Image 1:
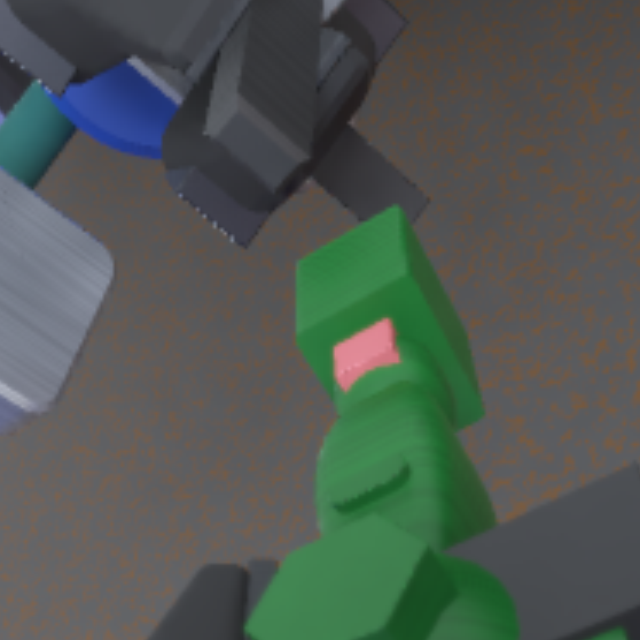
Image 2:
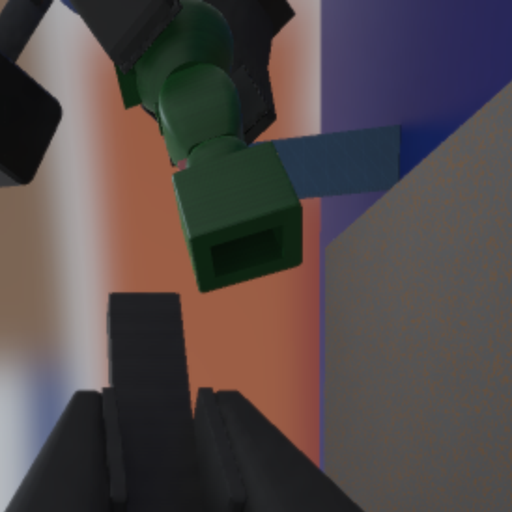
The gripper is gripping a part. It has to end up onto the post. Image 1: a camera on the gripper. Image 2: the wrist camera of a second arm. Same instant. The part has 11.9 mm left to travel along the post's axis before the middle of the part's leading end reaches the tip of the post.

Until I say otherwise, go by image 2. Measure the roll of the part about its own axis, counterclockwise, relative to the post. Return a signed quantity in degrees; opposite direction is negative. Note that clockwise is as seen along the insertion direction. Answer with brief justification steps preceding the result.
Across its leading end, its midline runs from [194, 268] to [303, 236]
Matched to the post, that would run from [194, 254] to [300, 249]
So it's rolled about 18° clockwise
So: -18
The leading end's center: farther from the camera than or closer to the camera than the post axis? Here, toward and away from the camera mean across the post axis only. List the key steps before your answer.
Image 2: leading end at [247, 252], post at [141, 301]
Image 1: leading end at [383, 300], post at [257, 150]
Let g be the gap along the axis, d the offset away from image 2's camera, and s the offset to the right in image 2
s ≈ 18.1 mm
In image 2 it looks 6.4 mm out along the axis: 0.77 g - 0.63 d + 0.07 s = 6.4
In image 1 it looks 17.2 mm across the axis (right is positive): 0.73 d + 0.69 s = 17.2
Solving: g = 11.9 mm, d = 6.5 mm
So: farther
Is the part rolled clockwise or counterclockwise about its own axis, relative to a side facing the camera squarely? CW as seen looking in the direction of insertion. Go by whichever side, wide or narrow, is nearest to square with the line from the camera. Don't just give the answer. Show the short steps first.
Across its leading end, its midline runs from [194, 268] to [303, 236]
Square to the camera, that would run from [196, 274] to [302, 228]
So it's rolled about 10° counterclockwise
So: counterclockwise
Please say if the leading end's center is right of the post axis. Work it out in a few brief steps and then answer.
Leading end at [247, 252], post at [141, 301]
Gap along the axis ≈ 11.9 mm
Pushed straight on, it lands at [257, 306]
Its miss has a component of 114.0 px right
Scale that way ≈ 6.3 px/mm
Offset = 114.0 / 6.3 = 18.1 mm
So: yes
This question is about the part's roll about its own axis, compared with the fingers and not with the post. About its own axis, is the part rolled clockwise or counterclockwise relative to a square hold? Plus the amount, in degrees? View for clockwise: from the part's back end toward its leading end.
30 degrees counterclockwise
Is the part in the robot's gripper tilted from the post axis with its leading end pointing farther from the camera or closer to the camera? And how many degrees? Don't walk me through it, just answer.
7 degrees closer
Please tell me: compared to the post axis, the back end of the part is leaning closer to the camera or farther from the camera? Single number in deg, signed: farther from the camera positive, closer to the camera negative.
7
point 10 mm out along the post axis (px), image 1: [250, 194]
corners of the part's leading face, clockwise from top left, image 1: [293, 262], [398, 201], [469, 337], [370, 389]
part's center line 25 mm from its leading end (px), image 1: [396, 408]
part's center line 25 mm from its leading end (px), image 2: [218, 170]
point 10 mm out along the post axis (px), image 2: [138, 254]
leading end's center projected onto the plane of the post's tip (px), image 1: [383, 246]
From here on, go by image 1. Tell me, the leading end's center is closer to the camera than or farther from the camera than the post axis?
farther
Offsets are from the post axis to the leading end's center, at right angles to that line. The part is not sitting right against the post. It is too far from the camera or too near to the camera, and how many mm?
Too far from the camera, by 10.7 mm.
